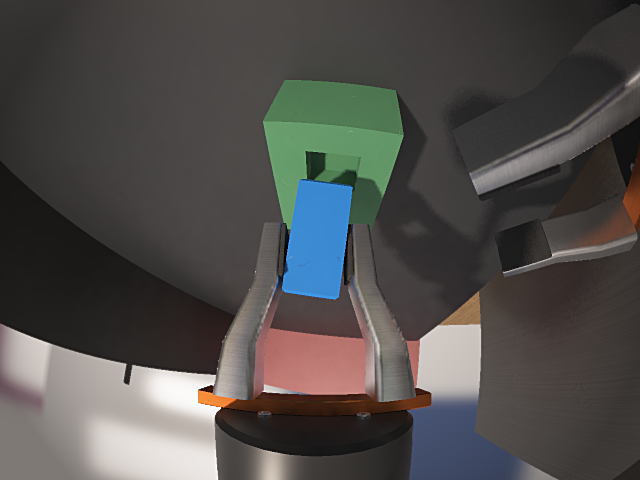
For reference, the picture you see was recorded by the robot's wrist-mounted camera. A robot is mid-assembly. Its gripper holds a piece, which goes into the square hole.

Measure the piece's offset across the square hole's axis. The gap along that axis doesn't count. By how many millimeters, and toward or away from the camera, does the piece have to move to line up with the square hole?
2 mm away from the camera.
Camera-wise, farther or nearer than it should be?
Nearer
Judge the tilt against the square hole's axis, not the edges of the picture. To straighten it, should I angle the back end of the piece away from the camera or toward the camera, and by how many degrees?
Toward the camera, 19 degrees
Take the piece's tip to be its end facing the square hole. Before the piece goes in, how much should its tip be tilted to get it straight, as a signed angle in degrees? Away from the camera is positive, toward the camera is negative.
+19°
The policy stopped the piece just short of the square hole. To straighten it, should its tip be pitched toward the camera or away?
Its tip should be pitched away from the camera.
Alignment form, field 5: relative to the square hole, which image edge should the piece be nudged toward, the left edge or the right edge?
Right edge
